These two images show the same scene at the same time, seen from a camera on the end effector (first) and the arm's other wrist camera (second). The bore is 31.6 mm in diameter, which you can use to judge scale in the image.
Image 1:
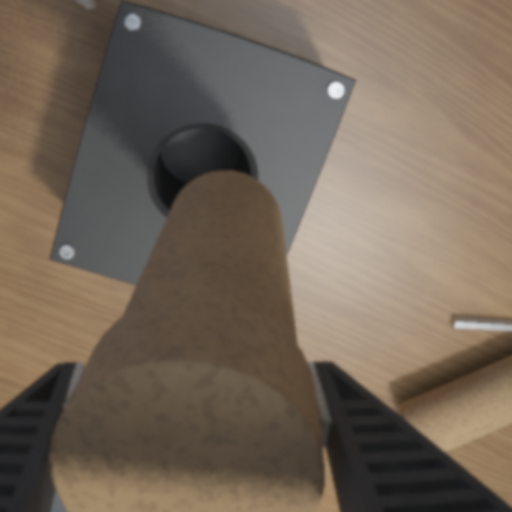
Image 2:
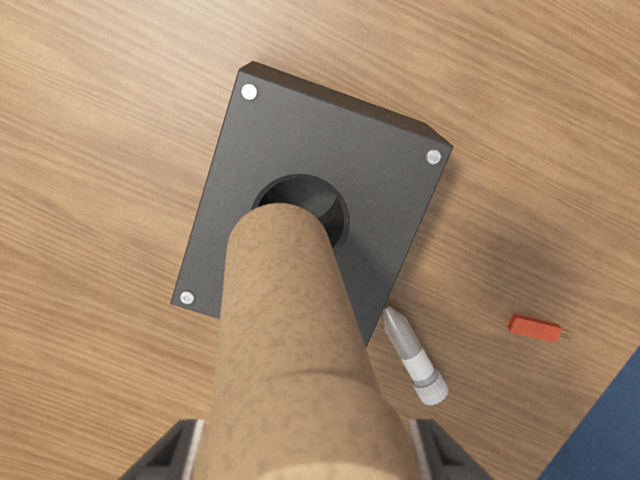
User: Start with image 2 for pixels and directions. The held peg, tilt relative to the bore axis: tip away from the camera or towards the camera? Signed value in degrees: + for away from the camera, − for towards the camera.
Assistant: -1

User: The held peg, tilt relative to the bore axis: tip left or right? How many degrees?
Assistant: Left, 6°

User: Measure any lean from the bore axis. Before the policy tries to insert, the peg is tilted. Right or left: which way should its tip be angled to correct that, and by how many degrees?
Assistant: Right, 6 degrees

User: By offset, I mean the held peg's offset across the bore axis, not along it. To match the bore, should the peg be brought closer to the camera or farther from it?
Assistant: Farther

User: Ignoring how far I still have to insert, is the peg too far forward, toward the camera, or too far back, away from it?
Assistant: It's too far forward.

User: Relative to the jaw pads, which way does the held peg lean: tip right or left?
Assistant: Left

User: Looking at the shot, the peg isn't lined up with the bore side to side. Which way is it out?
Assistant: Left

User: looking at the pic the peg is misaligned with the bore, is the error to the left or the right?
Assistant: to the left
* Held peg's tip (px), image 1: [225, 226]
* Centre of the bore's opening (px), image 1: [202, 178]
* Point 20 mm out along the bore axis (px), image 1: [203, 195]
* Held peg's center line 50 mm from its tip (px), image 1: [213, 304]
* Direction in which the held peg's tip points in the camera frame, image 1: [0.13, -0.41, 0.90]
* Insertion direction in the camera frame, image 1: [0.03, -0.44, 0.90]
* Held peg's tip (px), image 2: [278, 252]
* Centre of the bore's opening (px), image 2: [299, 222]
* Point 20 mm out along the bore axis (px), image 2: [298, 242]
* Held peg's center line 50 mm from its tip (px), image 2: [289, 345]
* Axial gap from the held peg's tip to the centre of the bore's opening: 37.2 mm
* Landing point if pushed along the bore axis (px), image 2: [284, 213]
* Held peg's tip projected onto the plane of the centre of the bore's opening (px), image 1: [219, 188]

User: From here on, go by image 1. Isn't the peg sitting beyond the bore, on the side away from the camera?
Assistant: Yes

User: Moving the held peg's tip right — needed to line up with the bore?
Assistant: No

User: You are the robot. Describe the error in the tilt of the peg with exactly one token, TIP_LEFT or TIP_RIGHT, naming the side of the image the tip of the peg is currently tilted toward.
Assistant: TIP_RIGHT

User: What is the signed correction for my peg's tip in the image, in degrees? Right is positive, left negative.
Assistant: -5°
